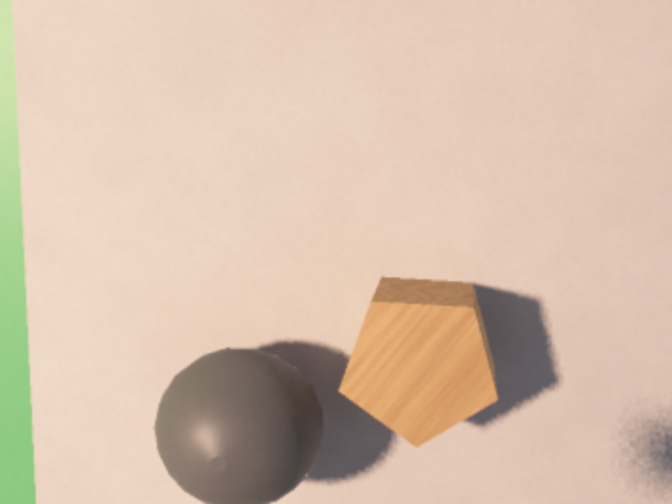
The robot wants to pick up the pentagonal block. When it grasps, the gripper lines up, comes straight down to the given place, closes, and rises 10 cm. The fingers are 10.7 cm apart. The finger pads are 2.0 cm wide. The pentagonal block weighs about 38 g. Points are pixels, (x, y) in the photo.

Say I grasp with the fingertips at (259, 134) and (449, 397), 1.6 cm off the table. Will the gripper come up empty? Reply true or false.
true
